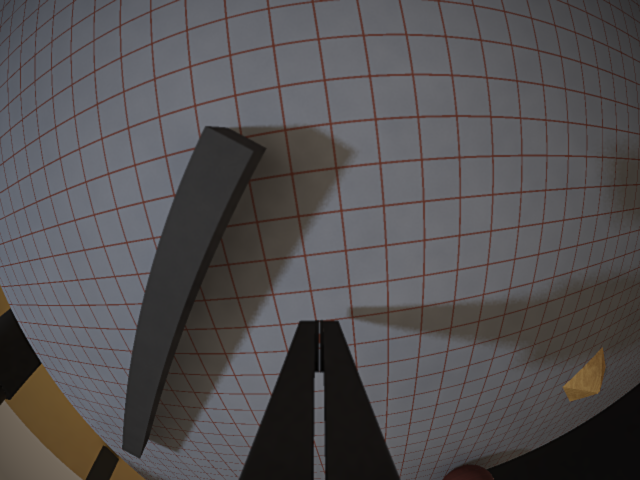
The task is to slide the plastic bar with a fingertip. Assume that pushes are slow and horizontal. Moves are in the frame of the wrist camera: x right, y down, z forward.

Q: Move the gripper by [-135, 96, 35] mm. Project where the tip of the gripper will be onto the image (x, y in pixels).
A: [129, 421]

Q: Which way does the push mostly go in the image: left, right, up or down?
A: left

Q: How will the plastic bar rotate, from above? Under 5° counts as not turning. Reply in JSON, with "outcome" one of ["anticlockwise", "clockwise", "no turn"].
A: {"outcome": "clockwise"}
